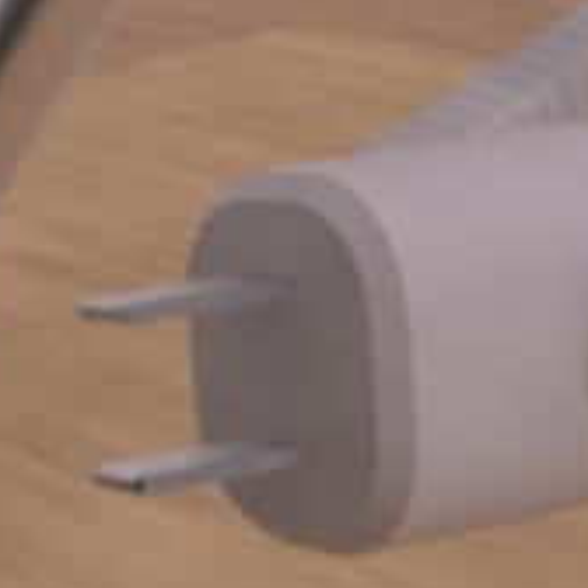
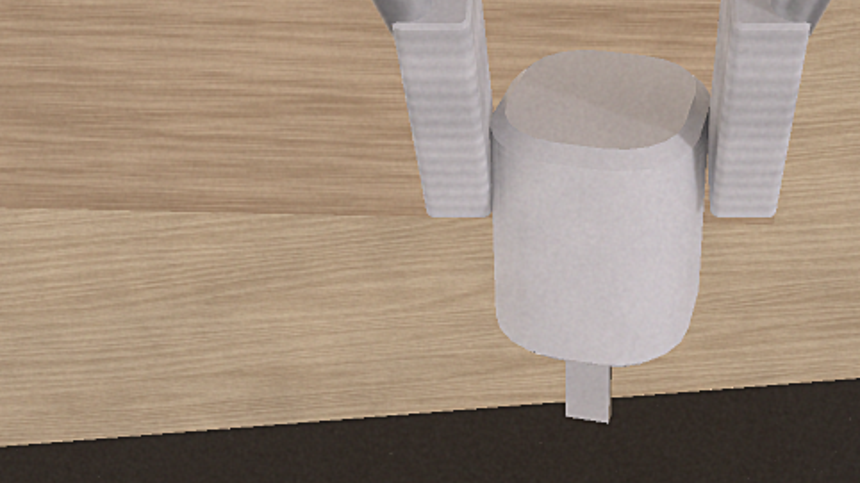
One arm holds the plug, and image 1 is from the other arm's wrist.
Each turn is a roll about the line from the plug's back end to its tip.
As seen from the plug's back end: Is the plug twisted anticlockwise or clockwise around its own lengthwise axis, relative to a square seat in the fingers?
Clockwise
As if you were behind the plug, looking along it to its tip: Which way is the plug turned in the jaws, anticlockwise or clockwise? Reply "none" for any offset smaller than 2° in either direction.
Clockwise
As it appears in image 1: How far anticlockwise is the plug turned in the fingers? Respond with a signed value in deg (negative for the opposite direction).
13
